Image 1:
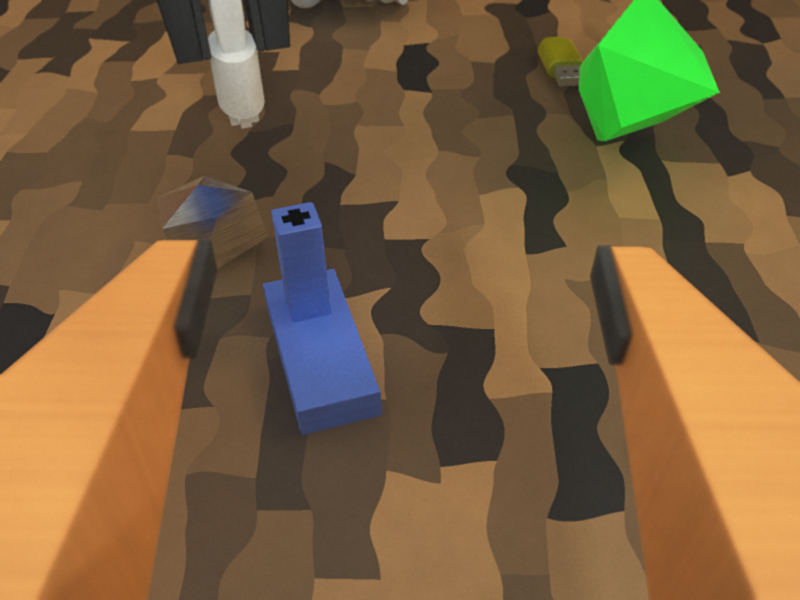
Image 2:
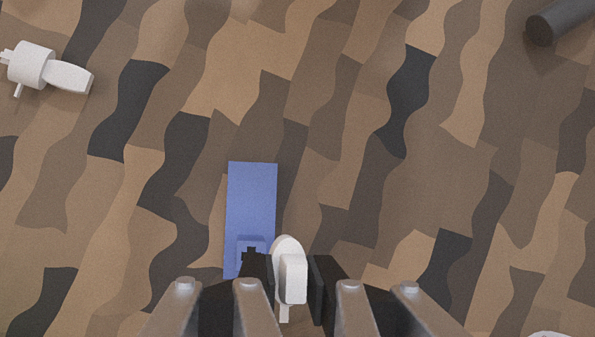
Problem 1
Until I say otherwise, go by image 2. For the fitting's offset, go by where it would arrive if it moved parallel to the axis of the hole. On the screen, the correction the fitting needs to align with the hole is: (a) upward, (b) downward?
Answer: (b) downward
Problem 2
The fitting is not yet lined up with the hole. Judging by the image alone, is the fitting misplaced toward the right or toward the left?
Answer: Toward the right
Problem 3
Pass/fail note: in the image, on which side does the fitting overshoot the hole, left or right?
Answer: Right
